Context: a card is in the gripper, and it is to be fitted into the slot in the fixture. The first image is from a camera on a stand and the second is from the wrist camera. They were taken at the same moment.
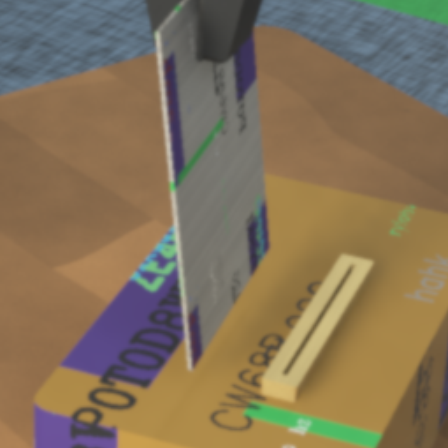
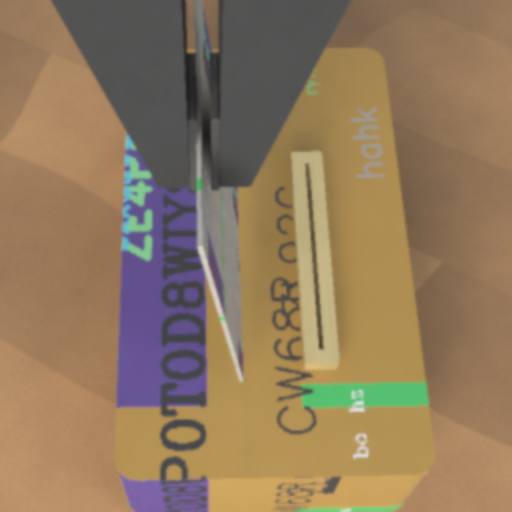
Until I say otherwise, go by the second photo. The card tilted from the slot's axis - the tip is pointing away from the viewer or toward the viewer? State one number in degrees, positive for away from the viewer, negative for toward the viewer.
5
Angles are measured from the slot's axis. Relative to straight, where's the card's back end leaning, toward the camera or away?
It's leaning toward the camera.
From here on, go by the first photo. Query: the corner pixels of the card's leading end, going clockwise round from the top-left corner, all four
[264, 251], [267, 251], [194, 368], [190, 367]
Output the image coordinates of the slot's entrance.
[320, 317]
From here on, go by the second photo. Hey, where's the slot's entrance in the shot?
[313, 251]
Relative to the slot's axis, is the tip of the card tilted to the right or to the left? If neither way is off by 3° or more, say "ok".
right
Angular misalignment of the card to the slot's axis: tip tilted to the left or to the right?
right
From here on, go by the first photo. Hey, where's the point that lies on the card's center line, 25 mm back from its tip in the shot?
[223, 217]
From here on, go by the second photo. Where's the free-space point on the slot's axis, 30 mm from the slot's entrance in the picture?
[325, 194]
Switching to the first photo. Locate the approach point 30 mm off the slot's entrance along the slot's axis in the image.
[330, 207]
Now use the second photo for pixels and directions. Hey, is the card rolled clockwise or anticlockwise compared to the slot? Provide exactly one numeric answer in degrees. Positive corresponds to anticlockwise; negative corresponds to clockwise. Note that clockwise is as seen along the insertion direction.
0
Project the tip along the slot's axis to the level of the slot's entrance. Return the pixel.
[238, 280]
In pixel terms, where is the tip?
[238, 277]
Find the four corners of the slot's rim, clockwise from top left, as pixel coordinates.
[305, 166], [309, 166], [323, 345], [318, 345]
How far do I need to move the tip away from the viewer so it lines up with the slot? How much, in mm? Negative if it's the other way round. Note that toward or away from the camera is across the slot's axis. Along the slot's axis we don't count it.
11.4
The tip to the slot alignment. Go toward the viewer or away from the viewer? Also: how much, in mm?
11.4 mm away
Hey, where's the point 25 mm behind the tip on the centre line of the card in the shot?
[229, 239]
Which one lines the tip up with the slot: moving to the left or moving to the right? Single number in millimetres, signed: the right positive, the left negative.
18.4
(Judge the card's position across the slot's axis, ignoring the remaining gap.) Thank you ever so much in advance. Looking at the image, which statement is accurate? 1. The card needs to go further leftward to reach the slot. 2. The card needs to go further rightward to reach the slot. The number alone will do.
2
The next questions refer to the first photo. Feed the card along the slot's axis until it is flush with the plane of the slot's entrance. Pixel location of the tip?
[230, 314]
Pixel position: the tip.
[231, 307]
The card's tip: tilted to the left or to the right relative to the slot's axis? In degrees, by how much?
7° right
